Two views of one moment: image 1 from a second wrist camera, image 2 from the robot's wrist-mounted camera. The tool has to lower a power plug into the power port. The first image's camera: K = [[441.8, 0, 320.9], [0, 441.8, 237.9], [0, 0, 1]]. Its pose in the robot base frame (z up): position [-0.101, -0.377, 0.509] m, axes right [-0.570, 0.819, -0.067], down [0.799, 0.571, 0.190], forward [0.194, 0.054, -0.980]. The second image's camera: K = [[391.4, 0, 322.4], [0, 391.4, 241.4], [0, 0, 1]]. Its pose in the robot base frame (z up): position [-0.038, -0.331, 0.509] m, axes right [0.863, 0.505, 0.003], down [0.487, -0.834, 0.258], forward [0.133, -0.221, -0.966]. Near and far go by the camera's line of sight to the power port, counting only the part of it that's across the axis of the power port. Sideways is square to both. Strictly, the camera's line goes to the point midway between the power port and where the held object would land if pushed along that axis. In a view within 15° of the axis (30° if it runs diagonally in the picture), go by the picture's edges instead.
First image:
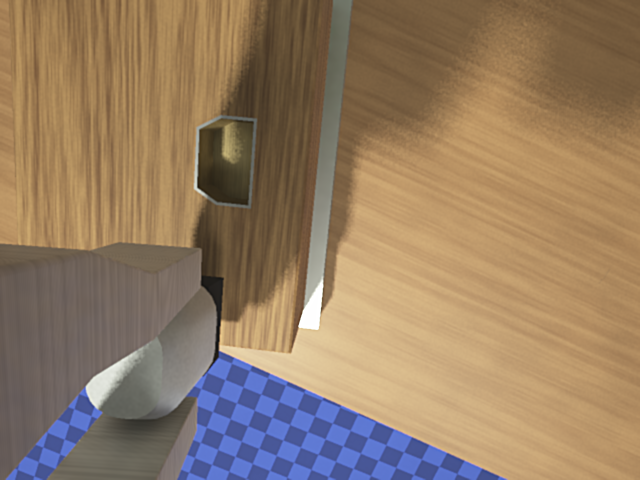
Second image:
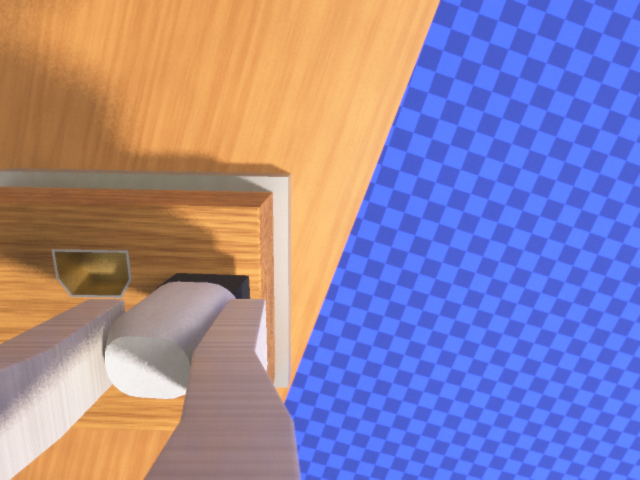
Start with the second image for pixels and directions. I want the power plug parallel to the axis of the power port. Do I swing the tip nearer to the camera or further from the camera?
further

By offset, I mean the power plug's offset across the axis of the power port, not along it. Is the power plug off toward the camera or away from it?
toward

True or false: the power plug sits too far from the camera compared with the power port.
False
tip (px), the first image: (195,315)
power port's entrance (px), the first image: (224,161)
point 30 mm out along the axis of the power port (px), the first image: (182,164)
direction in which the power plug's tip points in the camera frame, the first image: [0.06, -0.09, 0.99]
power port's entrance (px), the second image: (93,274)
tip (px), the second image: (214,296)
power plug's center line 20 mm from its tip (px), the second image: (185,327)
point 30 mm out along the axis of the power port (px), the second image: (24,315)
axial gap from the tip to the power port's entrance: 0.0090 m
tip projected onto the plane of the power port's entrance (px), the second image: (222,285)
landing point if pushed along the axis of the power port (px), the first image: (206,303)
